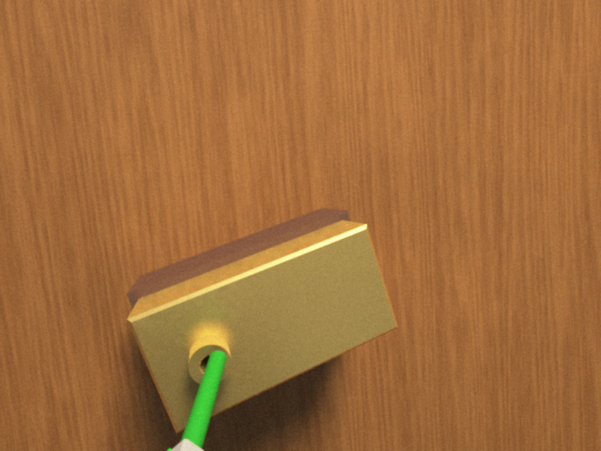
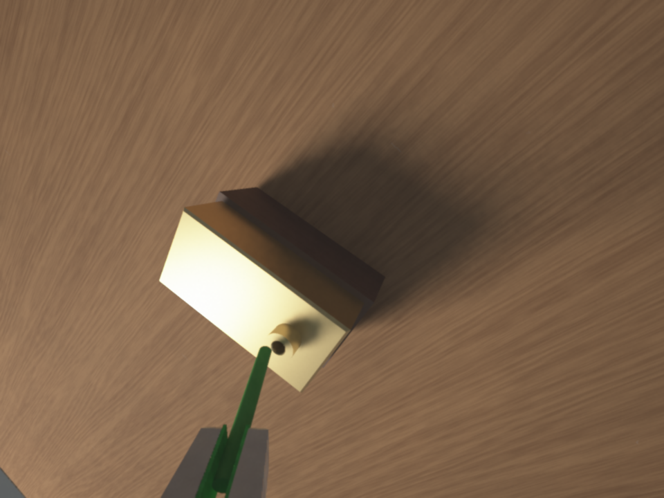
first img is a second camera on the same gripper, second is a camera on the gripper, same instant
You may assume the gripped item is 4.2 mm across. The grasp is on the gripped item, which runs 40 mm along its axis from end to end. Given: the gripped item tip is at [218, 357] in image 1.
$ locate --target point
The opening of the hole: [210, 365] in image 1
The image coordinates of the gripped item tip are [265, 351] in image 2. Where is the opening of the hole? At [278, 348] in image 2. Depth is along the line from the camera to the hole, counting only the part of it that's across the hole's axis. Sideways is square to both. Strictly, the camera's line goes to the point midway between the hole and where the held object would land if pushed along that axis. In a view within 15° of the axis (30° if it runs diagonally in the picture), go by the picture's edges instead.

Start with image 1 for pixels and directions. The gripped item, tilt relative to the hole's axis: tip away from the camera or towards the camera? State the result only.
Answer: towards
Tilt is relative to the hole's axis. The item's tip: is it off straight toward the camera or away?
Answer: Toward, by 13.2°.
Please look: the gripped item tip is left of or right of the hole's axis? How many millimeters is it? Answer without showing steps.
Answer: right, 2.1 mm
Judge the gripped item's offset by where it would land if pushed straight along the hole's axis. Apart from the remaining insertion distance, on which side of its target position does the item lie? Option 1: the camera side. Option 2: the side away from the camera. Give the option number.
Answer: 1
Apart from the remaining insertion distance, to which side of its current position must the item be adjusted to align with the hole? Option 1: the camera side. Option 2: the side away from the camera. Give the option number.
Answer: 2
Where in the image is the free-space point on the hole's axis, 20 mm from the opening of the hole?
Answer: [212, 407]
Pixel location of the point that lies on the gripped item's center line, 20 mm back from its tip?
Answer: [198, 422]
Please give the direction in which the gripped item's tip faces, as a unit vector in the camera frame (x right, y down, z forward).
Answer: [-0.02, -0.31, 0.95]
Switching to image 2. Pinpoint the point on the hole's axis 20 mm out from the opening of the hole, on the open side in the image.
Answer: [241, 391]
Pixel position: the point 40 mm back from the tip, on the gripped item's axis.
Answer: [223, 484]
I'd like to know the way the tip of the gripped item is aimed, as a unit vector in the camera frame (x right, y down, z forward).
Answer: [-0.02, -0.31, 0.95]
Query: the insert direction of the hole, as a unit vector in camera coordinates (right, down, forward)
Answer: [0.32, -0.26, 0.91]
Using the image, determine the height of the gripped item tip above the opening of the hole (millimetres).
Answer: 2.4 mm
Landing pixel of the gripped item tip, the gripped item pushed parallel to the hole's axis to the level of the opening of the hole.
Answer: [269, 346]
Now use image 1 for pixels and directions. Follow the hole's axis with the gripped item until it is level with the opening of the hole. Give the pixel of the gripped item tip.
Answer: [217, 353]
